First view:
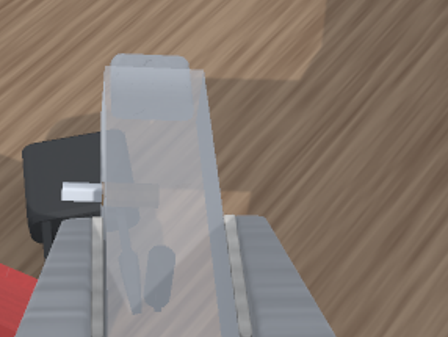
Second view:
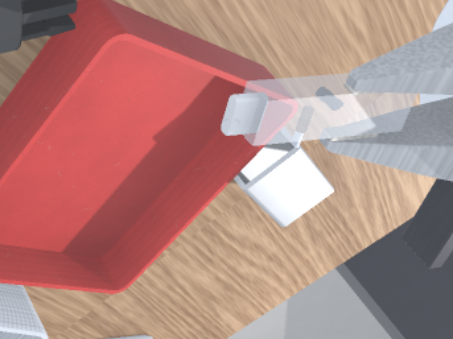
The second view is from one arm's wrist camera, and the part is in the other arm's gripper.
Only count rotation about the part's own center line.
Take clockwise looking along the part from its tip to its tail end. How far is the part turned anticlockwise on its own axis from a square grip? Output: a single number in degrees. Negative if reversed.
5

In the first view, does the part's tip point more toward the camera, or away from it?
Away

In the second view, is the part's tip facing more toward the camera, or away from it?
Toward
